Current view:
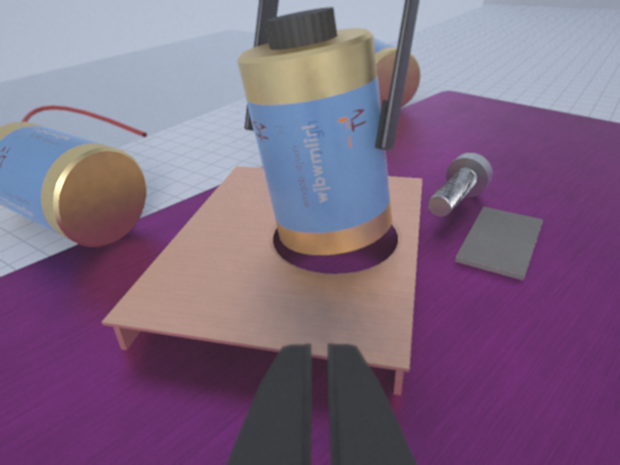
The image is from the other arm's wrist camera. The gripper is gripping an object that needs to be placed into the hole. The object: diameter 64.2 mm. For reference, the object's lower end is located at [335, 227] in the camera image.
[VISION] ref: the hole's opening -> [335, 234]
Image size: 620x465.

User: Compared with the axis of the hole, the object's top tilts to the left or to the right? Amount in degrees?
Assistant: Left, 8°
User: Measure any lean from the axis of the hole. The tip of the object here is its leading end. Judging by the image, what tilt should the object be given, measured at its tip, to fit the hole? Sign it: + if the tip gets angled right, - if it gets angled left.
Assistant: -8°
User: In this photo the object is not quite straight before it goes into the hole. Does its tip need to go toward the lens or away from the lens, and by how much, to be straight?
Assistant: Away from the lens, 3°
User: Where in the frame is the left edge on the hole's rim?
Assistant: [272, 234]
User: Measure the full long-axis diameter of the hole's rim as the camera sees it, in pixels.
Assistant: 126 px
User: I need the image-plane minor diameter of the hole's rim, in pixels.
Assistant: 68 px
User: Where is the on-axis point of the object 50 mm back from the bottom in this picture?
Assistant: [320, 143]
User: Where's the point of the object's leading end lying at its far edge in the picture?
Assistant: [335, 203]
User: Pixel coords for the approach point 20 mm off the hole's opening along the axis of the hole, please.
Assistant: [334, 204]
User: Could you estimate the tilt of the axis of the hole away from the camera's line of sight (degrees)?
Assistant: 57°
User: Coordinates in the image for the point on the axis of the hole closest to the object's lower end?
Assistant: [335, 225]
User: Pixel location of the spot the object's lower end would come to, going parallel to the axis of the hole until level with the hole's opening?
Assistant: [335, 235]
